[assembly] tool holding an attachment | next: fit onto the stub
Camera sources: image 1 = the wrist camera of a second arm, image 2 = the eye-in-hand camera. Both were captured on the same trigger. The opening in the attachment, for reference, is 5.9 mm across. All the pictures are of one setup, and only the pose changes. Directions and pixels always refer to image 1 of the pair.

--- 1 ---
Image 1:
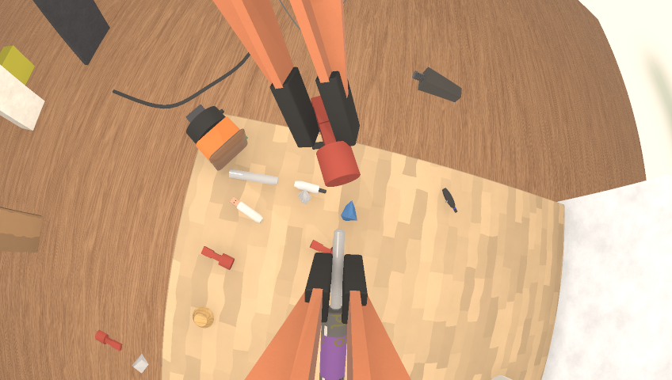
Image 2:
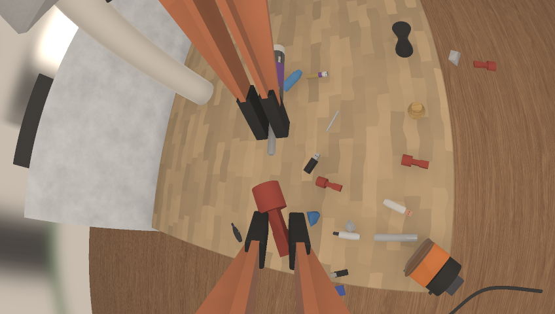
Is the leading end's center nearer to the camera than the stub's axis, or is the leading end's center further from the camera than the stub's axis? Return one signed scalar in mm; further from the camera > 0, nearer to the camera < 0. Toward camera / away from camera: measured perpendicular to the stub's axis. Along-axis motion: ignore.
-6.2

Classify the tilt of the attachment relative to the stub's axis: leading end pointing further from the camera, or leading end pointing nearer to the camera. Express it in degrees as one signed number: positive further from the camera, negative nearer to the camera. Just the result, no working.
-8
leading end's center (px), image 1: x=343, y=180
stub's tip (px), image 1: x=339, y=229

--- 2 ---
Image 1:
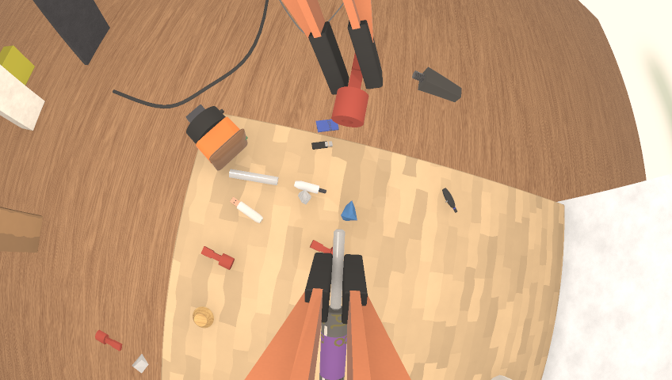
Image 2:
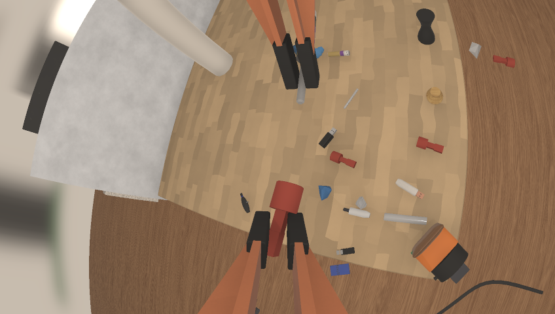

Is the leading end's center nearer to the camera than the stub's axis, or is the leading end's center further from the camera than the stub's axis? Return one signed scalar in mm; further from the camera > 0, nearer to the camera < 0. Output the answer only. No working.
+4.1

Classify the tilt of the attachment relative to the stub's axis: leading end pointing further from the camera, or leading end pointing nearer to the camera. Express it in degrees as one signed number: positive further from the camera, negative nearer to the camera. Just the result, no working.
-1
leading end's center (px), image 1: x=347, y=121
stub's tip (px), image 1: x=339, y=229

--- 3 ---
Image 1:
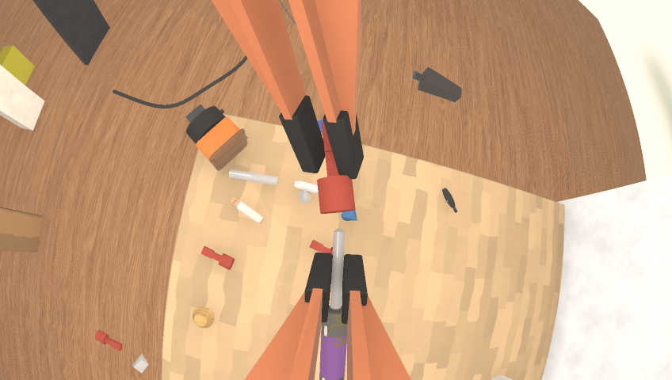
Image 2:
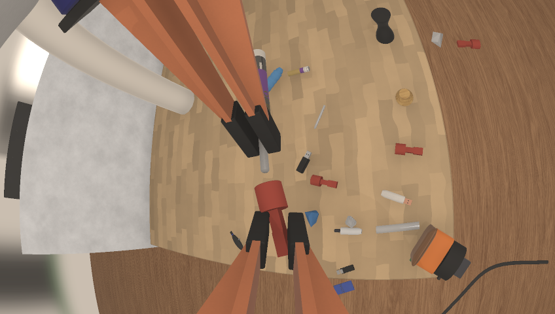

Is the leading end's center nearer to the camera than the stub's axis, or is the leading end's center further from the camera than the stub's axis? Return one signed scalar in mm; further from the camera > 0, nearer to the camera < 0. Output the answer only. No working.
-0.3

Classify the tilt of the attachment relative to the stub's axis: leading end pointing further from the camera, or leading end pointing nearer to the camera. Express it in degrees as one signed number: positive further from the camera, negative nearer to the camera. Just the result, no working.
-3
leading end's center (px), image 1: x=338, y=211
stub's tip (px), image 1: x=339, y=229
